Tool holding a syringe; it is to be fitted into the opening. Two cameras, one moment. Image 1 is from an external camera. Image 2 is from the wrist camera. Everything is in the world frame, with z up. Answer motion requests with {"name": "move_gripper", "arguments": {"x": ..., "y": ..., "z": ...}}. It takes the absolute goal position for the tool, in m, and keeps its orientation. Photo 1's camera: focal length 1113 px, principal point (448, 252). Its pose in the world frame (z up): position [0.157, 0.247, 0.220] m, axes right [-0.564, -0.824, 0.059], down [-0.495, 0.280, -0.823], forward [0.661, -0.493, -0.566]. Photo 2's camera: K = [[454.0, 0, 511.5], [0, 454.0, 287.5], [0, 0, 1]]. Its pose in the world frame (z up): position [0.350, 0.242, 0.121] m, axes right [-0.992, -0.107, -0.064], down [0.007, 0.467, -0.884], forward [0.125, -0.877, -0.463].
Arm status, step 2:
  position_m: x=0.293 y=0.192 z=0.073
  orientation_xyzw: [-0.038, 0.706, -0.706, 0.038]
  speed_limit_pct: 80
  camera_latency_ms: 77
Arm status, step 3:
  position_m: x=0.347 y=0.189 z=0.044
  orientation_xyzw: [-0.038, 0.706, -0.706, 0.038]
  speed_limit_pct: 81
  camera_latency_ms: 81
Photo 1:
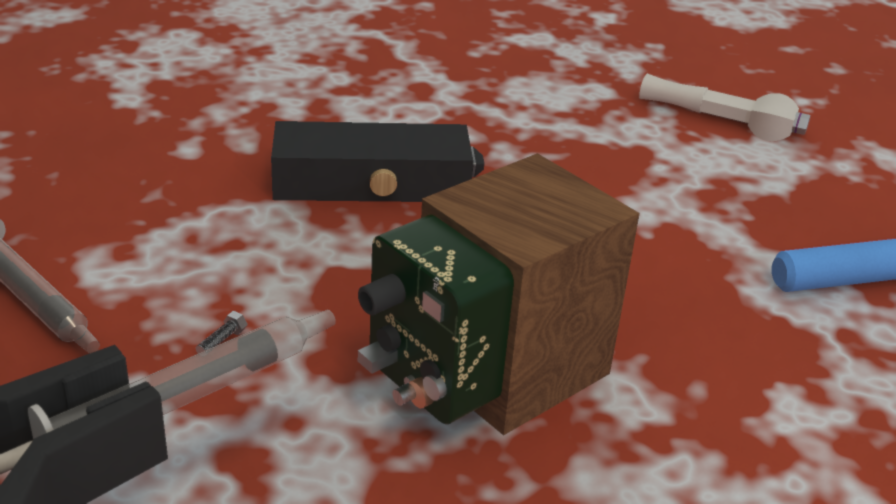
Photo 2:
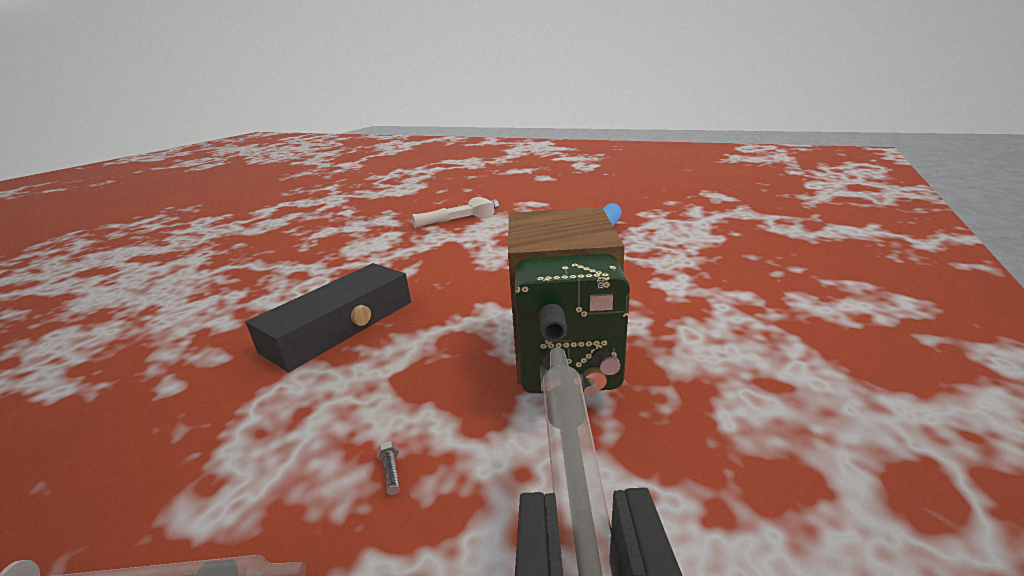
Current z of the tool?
0.044
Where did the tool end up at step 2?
x=0.293 y=0.192 z=0.073
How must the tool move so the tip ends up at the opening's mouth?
{"name": "move_gripper", "arguments": {"x": 0.348, "y": 0.178, "z": 0.044}}
